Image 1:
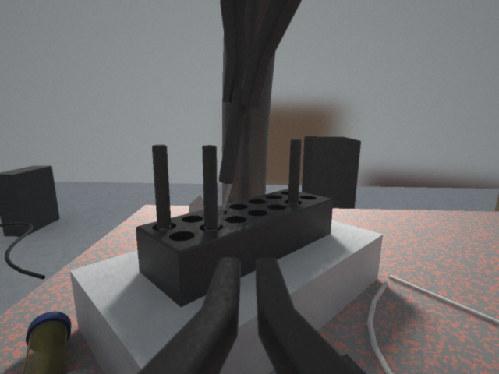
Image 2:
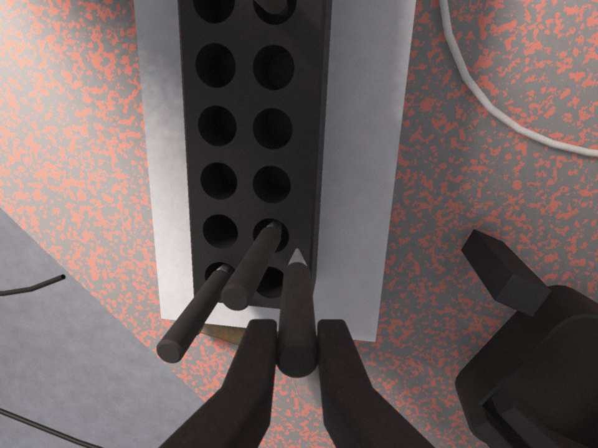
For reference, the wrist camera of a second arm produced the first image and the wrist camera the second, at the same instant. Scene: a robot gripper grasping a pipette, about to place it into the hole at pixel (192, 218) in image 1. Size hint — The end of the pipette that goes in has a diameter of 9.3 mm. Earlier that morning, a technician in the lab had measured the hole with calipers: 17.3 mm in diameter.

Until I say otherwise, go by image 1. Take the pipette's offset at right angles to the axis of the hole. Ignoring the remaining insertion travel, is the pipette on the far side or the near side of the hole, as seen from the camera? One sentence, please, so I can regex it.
It is on the near side.
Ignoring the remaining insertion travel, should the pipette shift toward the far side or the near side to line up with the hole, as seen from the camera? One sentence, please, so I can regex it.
It should shift toward the far side.
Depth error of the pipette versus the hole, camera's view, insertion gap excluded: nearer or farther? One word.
nearer
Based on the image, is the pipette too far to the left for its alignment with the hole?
No
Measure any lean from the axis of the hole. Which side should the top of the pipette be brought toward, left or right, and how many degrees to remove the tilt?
Left, 10°
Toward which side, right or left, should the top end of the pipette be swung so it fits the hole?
left
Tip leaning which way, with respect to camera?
Away from the camera.
